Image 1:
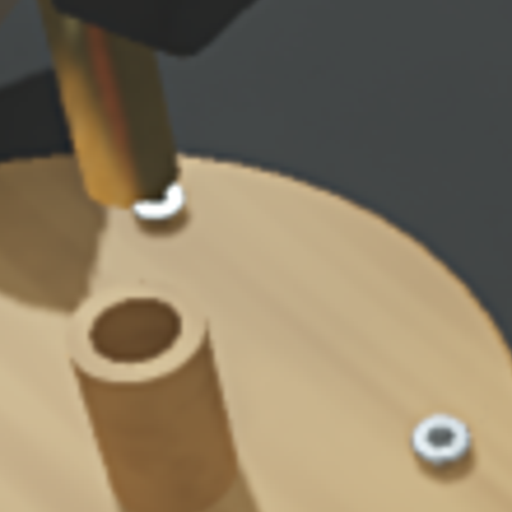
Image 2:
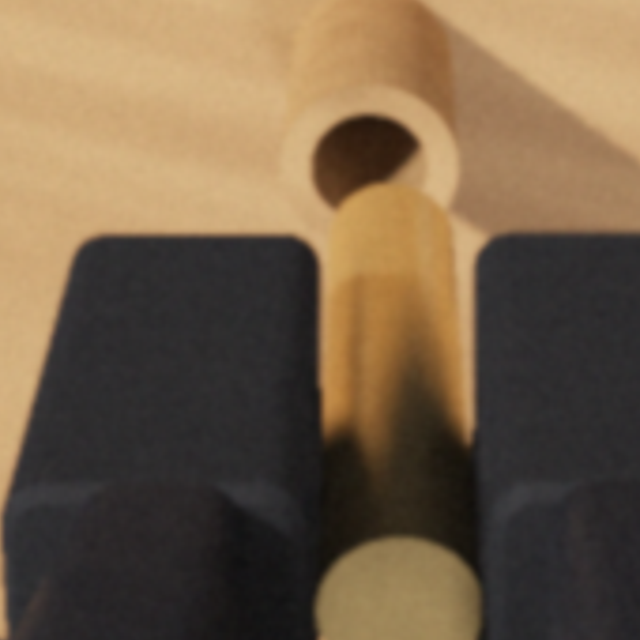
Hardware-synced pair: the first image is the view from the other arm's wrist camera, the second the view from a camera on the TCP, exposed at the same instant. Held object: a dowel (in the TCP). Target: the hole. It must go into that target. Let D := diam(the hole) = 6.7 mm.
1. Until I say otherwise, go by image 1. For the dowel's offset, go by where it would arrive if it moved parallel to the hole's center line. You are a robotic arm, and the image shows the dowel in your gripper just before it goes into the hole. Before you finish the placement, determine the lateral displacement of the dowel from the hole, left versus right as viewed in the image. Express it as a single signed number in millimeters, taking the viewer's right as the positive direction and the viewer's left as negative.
+2.5 mm
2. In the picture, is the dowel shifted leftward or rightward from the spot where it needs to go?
It's shifted rightward.
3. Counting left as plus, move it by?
2.5 mm
